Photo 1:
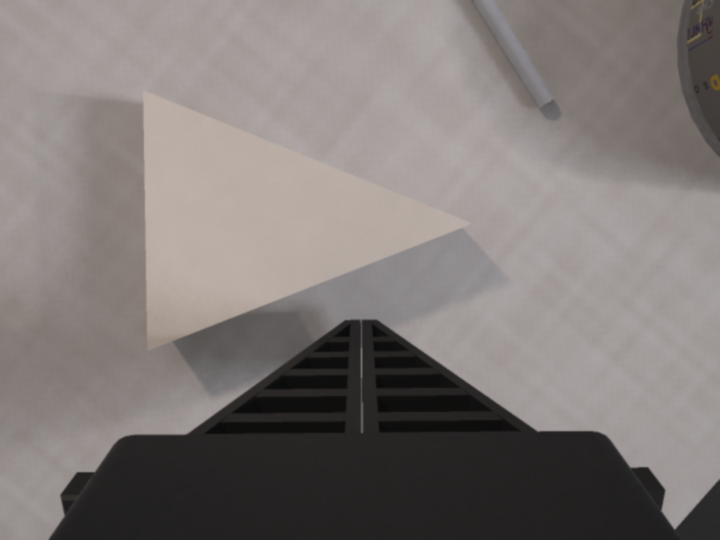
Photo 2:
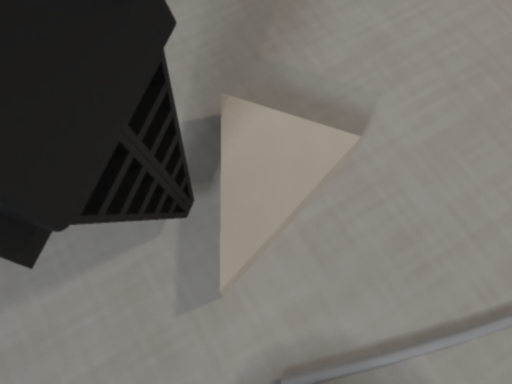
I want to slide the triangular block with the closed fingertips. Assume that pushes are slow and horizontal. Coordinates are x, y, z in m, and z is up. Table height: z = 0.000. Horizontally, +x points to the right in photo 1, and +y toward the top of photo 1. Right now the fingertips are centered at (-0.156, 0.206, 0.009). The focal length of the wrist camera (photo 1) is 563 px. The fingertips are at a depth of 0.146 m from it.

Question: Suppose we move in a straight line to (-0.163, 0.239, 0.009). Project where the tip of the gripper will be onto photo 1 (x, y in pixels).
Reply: (334, 218)

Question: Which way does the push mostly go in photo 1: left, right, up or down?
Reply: up

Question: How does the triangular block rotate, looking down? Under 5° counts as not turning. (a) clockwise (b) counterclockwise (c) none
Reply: b

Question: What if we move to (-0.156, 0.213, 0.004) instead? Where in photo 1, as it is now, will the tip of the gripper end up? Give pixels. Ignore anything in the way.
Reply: (361, 317)
